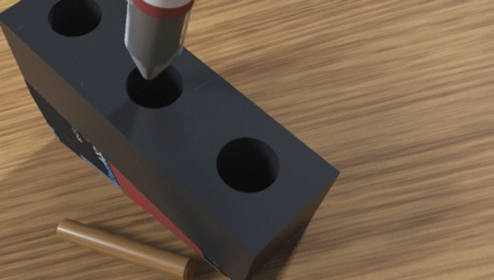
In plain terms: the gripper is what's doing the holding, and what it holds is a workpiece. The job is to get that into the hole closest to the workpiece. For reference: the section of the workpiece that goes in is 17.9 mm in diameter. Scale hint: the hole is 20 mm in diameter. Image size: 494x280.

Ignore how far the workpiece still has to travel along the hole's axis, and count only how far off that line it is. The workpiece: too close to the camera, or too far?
Too far
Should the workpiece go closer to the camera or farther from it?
Closer
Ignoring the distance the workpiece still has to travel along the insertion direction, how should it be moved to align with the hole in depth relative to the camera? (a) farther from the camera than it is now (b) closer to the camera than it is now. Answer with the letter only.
b
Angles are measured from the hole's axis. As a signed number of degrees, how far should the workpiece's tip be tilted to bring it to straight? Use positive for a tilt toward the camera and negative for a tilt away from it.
+2°
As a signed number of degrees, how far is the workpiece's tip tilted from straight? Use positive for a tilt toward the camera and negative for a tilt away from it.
-2°
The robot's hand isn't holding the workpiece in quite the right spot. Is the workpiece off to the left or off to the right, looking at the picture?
It's off to the left.
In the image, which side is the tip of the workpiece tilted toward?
Left
